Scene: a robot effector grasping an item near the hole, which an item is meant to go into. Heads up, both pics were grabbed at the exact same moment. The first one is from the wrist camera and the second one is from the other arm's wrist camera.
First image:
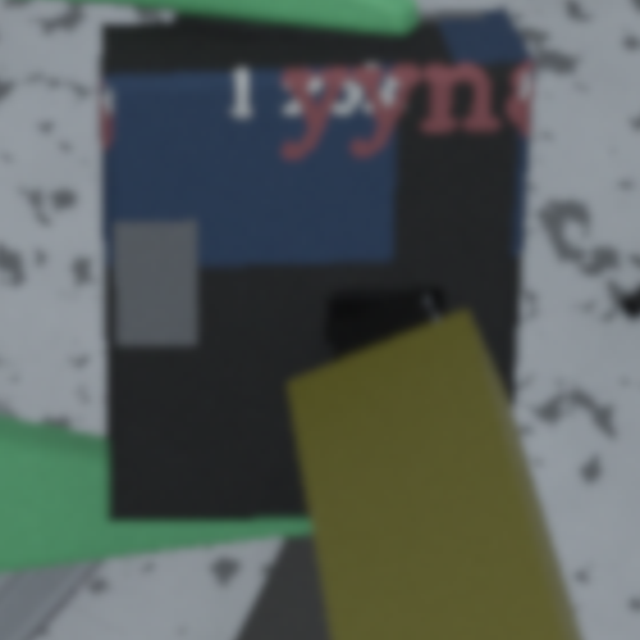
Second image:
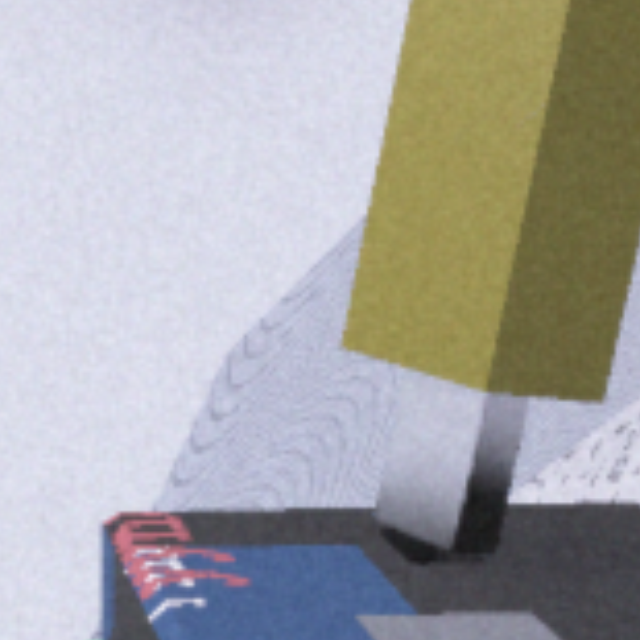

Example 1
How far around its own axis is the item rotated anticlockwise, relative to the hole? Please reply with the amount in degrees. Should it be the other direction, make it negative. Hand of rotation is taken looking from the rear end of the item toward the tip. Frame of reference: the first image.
24
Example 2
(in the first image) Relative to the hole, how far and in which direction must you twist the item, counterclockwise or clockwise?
Twist it 24° clockwise.
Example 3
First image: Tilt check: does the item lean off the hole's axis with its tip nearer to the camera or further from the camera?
Nearer
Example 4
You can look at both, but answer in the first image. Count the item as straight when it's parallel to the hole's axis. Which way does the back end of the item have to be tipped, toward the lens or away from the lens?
Toward the lens
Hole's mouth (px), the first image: [385, 317]
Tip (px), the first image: [382, 322]
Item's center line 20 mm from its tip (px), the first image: [416, 462]
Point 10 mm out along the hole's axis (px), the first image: [396, 364]
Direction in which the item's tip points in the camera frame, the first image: [0.05, -0.60, 0.80]
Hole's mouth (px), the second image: [429, 544]
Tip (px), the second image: [433, 537]
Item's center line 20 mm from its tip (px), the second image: [497, 235]
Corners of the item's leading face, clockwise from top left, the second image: [374, 520], [416, 523], [494, 554], [451, 552]
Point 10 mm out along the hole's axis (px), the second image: [436, 395]
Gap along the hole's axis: 0.5 mm
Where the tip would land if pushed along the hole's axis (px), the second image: [433, 545]
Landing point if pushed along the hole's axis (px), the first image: [381, 319]
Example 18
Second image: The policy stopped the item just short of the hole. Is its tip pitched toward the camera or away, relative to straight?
Its tip is pitched toward the camera.
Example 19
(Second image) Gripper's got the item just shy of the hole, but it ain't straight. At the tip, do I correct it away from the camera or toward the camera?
Away
